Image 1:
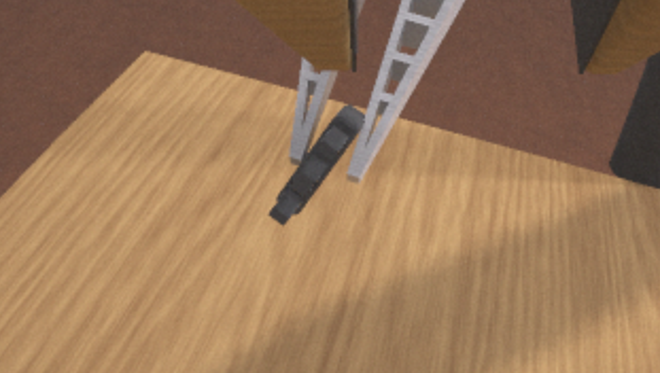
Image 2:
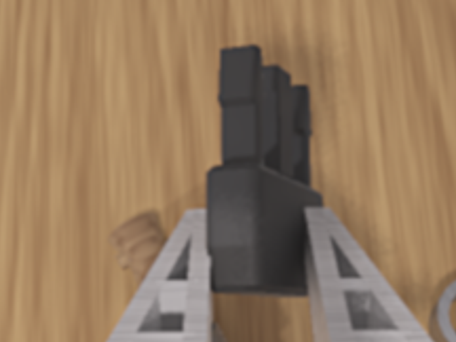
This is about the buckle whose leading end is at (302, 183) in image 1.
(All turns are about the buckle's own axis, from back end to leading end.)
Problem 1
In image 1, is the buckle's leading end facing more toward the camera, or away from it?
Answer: toward
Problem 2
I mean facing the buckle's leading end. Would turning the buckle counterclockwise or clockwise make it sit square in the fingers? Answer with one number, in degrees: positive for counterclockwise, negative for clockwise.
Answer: 20.8
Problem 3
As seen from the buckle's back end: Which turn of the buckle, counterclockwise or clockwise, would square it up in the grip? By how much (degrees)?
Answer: 20.8 degrees clockwise
